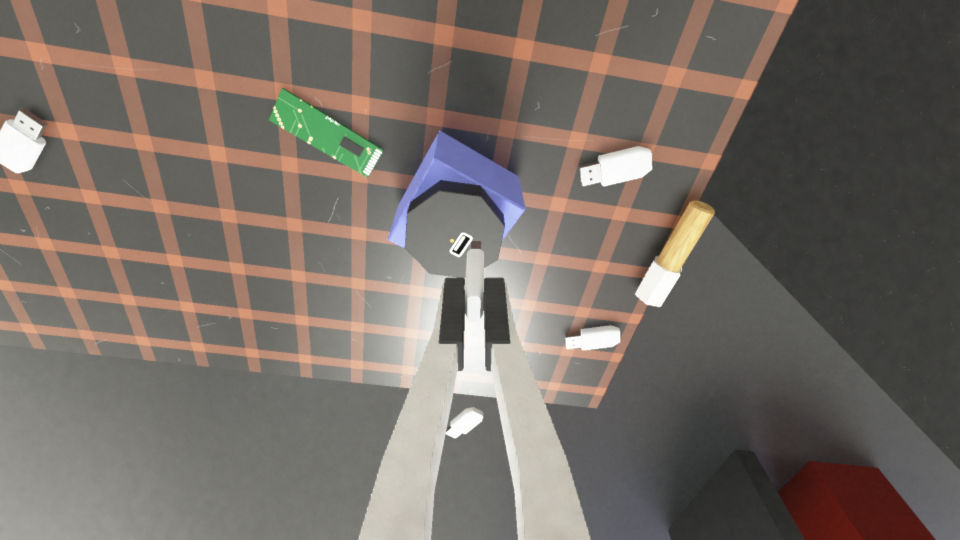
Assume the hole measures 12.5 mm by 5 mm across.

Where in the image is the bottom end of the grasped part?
(476, 252)
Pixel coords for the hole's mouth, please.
(461, 244)
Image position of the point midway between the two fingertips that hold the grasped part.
(474, 291)
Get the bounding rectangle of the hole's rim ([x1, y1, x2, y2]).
[451, 233, 471, 255]
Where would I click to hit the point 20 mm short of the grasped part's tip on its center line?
(475, 277)
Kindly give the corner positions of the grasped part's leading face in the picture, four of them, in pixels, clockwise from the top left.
(471, 240), (481, 240), (481, 263), (471, 263)
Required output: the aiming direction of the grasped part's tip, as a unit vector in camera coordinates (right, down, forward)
[0.02, -0.56, 0.83]
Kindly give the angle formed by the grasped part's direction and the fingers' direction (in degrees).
2
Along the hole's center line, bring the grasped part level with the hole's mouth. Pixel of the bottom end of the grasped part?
(476, 222)
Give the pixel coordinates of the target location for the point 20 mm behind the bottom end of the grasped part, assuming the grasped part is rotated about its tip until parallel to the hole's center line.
(476, 277)
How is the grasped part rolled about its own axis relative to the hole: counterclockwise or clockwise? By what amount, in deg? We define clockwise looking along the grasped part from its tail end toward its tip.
31° counterclockwise
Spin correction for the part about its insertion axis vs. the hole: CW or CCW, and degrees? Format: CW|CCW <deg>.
CW 31
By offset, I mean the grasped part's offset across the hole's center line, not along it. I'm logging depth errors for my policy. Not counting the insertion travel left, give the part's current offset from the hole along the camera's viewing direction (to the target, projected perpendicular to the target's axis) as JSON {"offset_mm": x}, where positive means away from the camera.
{"offset_mm": -13.7}
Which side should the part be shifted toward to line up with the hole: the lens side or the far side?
the far side
